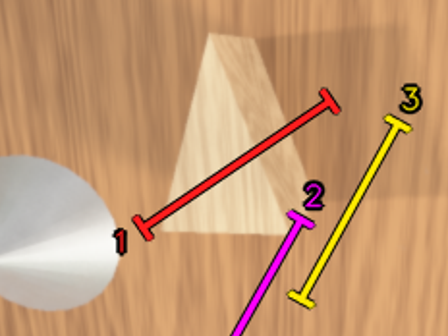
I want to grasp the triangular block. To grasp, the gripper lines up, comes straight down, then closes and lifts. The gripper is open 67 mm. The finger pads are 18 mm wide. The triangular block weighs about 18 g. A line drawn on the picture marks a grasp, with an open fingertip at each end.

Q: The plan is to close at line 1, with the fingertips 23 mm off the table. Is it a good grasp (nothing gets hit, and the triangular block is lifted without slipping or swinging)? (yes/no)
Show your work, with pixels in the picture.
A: Open fingertips: (143, 228) and (329, 101)
Way in: clear.
The fingers overlap it by 12 mm from their tips.
Width at the pads: 37 mm
Once gripped, the pads press on it about 5° from head-on.
Weight: about 18 g
Center of mass: (242, 159), 5 mm horizontally from the middle of where it's gripped
The pads can hold that.
Answer: yes
